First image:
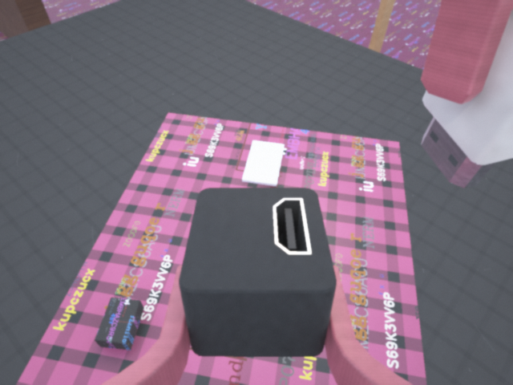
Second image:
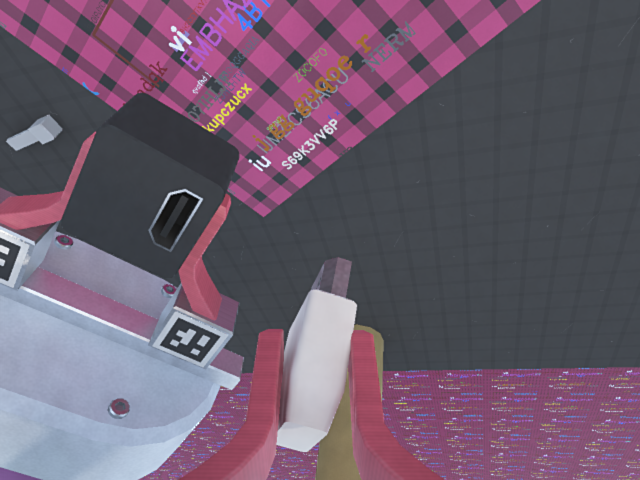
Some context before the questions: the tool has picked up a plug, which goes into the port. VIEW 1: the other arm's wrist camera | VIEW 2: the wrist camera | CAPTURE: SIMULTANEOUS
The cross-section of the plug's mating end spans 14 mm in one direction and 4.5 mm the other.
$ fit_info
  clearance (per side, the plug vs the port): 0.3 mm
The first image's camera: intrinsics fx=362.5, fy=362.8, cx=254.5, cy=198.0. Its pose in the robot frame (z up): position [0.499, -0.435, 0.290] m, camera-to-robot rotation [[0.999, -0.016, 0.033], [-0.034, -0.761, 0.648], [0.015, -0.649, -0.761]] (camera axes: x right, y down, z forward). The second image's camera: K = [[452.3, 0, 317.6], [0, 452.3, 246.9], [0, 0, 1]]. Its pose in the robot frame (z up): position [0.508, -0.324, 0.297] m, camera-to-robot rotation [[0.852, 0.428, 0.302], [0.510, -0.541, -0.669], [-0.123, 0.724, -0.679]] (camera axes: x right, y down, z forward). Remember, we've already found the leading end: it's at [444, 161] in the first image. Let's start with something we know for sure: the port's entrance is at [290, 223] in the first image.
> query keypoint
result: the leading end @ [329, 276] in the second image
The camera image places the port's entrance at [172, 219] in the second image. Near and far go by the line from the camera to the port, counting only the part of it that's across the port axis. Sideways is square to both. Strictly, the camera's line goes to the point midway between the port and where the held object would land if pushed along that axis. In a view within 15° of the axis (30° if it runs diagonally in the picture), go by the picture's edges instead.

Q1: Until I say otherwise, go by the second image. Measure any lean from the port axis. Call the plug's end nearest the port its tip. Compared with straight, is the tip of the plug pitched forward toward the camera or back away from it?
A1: The tip is pitched forward toward the camera.
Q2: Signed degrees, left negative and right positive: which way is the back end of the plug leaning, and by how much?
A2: -5°
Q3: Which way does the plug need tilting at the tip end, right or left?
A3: Left
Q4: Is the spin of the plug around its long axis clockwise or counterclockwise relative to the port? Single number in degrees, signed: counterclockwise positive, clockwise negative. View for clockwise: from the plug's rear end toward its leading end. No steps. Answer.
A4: 17
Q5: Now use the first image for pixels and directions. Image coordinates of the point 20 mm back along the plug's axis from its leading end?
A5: [501, 73]
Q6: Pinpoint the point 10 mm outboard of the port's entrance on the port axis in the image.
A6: [293, 179]
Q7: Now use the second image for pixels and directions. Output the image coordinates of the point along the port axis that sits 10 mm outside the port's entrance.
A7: [157, 249]
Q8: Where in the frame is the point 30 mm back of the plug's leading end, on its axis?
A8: [297, 433]
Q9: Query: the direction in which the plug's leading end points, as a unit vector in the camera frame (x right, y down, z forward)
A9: [0.18, -0.76, 0.62]
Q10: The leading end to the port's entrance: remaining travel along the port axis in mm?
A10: 7.1 mm
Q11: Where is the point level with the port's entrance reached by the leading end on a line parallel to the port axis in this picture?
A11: [329, 254]
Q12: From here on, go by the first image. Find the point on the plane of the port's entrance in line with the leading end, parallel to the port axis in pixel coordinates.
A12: [433, 190]
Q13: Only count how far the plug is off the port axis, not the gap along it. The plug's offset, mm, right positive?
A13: 24.7 mm
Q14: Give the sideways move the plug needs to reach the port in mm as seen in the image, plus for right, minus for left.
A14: -24.7 mm
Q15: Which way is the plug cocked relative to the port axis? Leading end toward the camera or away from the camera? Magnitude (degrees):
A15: Away, 16°
